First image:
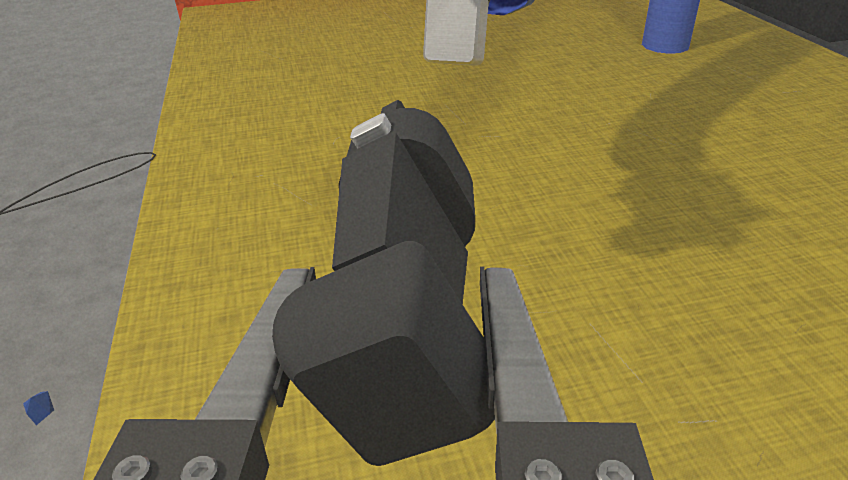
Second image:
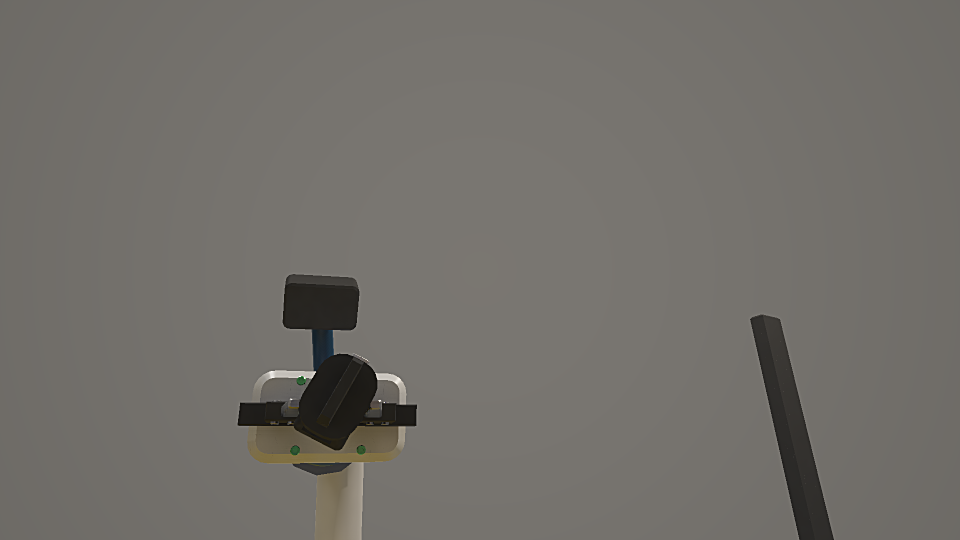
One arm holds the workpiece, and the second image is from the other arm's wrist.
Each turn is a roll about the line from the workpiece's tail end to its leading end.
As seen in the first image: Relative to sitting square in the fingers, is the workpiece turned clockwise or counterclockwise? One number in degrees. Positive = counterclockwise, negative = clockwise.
+27
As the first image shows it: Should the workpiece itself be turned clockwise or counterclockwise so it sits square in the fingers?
clockwise
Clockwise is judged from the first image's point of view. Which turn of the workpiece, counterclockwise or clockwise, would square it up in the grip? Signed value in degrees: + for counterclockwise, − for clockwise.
-27
